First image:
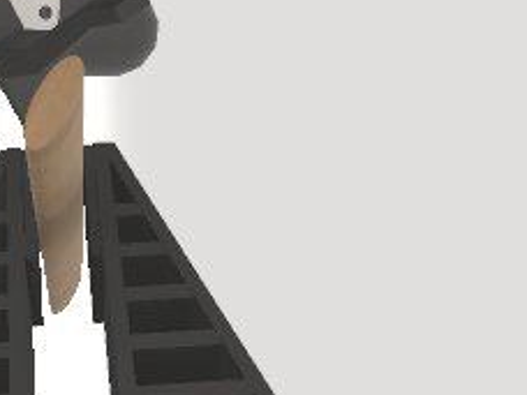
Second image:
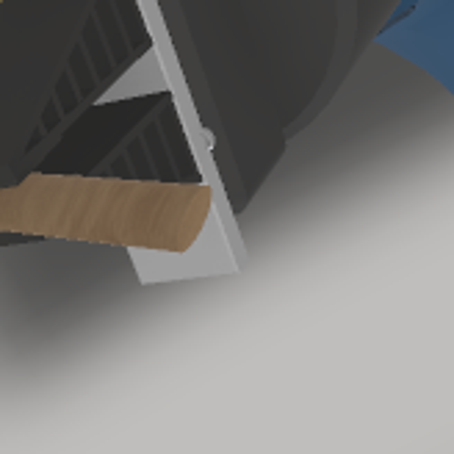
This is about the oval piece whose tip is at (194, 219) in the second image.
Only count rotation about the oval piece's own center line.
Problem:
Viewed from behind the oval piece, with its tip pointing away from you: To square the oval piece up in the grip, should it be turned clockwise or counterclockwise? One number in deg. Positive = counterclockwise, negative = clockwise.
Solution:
29
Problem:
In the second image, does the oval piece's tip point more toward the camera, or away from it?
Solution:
toward
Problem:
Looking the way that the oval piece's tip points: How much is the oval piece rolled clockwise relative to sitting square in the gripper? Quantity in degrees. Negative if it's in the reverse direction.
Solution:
29
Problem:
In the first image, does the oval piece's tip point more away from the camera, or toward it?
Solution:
away
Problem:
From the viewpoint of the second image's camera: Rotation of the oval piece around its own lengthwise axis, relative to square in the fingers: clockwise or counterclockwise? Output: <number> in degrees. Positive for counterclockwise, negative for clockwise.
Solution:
29
